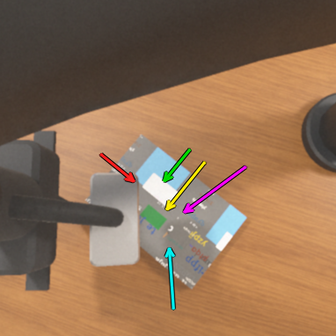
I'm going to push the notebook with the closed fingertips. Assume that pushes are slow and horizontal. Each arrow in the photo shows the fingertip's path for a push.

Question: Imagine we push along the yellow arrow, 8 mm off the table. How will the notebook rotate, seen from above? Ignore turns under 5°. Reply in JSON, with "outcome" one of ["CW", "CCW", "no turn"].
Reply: {"outcome": "no turn"}
